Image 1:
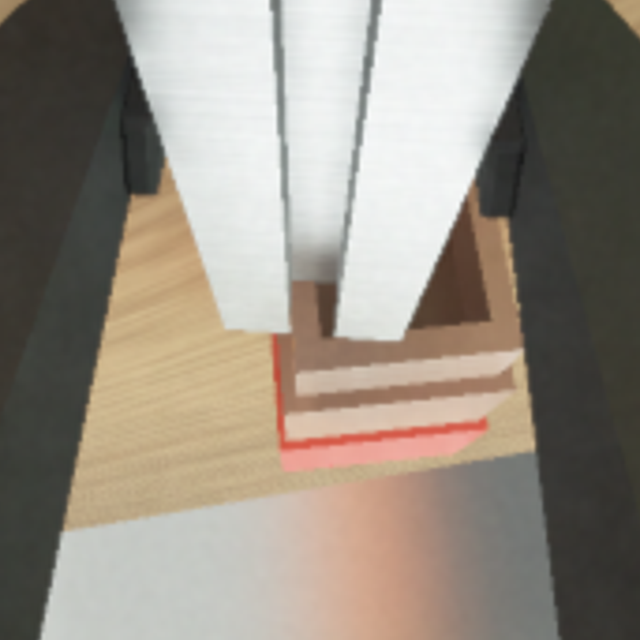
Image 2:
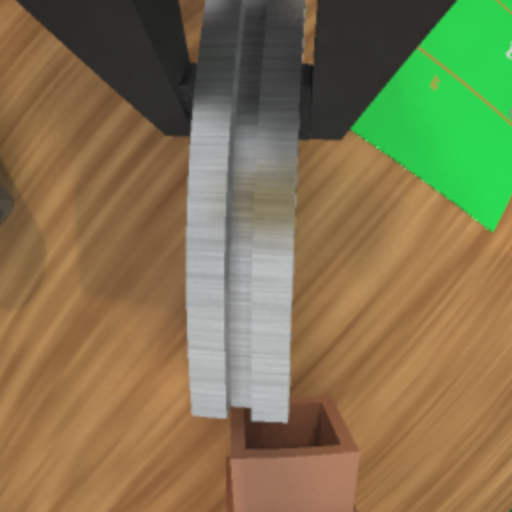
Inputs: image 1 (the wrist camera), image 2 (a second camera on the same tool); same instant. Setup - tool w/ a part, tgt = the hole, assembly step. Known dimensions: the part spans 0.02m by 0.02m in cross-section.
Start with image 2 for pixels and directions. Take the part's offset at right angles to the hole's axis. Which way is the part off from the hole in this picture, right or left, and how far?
Left, 10.0 mm

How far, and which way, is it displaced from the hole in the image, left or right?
10.0 mm left

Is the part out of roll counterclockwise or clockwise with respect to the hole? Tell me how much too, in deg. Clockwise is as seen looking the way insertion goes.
clockwise, 9°

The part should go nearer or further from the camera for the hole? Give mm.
Further, 2.2 mm.

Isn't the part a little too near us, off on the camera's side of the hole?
Yes

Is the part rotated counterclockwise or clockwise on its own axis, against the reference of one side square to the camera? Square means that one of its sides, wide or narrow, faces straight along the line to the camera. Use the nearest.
clockwise

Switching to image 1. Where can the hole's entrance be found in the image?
[392, 238]

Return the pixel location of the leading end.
[316, 241]

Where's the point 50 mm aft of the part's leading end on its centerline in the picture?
[322, 89]

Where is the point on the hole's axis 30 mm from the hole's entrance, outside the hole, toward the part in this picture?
[413, 166]

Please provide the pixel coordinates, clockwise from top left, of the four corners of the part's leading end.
[240, 152], [399, 162], [400, 341], [225, 328]

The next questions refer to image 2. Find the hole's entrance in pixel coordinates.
[288, 424]

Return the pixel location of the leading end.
[245, 398]

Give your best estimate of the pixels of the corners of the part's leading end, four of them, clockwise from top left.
[211, 377], [290, 381], [288, 422], [192, 415]

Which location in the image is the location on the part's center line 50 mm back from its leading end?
[248, 173]

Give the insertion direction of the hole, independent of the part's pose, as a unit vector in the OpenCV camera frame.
[-0.04, 1.00, 0.07]

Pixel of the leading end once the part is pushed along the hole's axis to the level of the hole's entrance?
[246, 428]

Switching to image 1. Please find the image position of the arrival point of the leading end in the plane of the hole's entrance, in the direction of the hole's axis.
[315, 258]
